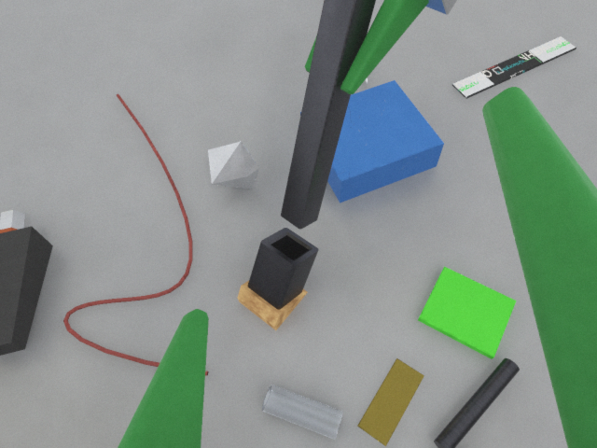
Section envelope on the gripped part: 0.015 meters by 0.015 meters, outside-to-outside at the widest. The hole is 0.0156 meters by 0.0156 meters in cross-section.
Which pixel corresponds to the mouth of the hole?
(290, 245)

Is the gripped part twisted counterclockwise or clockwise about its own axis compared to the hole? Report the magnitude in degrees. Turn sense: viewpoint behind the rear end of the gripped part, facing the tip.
clockwise, 5°

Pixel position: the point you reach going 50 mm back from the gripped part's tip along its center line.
(318, 134)

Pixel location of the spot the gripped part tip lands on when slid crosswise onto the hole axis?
(297, 225)

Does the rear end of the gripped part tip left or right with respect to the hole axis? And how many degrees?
left, 5°

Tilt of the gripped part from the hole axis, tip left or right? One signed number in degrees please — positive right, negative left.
+5

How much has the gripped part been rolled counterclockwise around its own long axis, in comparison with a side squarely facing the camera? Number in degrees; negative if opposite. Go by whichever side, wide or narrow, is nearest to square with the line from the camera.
-34

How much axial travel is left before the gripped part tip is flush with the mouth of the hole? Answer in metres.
0.0138 m

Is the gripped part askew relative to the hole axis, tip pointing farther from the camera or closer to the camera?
farther

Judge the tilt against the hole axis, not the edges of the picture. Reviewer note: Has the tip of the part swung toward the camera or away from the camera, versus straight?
The tip has swung 5° away from the camera.

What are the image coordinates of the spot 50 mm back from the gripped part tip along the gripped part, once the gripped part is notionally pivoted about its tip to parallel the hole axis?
(328, 133)

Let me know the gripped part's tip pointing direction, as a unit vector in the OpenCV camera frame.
[-0.18, 0.78, 0.60]

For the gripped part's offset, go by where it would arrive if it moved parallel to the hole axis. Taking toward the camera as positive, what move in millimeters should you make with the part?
7.9 mm

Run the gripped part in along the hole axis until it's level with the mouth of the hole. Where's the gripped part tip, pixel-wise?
(292, 237)

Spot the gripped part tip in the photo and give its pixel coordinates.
(299, 217)

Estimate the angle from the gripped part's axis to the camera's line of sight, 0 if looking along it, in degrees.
54°

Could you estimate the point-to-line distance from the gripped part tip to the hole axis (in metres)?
0.0079 m
